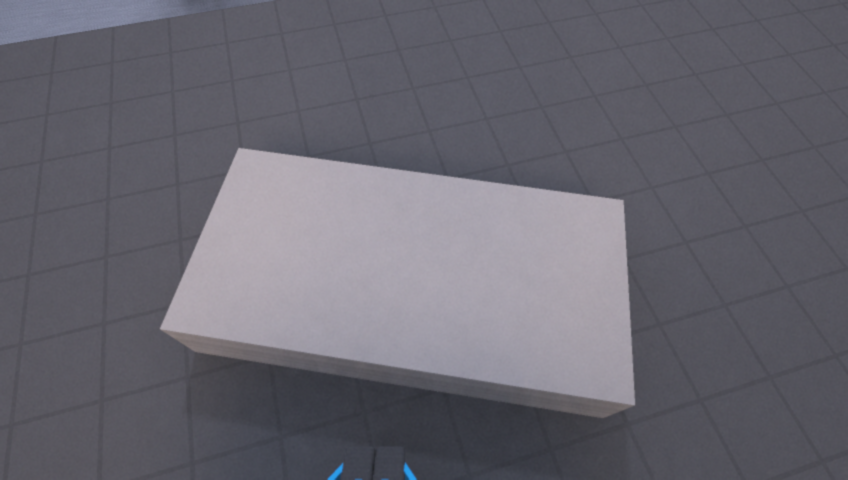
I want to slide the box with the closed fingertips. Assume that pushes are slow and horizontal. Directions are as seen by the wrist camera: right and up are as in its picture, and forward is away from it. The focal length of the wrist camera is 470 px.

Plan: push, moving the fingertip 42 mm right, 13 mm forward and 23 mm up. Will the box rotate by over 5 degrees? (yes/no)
yes
